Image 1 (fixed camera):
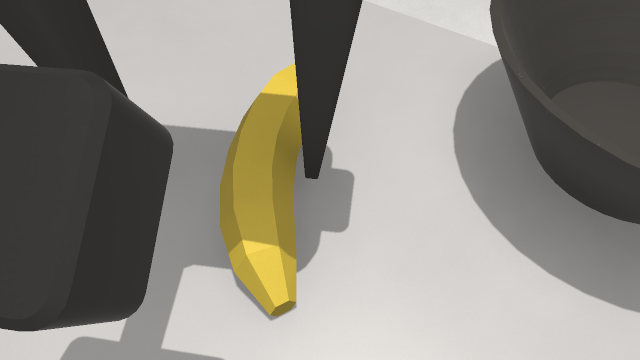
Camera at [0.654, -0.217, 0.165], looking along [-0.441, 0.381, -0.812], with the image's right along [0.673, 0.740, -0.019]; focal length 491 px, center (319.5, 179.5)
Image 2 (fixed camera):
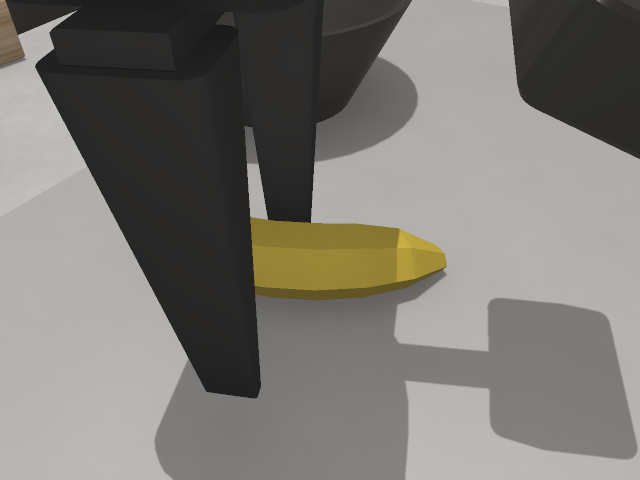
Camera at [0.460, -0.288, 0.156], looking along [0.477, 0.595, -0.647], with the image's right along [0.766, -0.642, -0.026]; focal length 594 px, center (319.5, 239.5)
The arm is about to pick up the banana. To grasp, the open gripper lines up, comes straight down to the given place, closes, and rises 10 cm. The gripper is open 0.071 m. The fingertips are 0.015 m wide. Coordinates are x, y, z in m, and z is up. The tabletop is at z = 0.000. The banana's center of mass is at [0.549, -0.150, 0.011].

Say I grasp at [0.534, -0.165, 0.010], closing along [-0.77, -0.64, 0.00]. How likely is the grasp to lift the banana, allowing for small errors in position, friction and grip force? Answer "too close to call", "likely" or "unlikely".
likely
